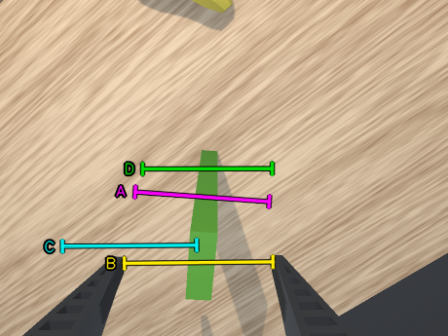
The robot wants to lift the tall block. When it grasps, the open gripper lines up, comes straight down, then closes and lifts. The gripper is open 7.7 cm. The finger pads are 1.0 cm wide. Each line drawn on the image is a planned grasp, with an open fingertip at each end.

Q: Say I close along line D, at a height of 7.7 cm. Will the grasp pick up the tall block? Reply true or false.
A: false
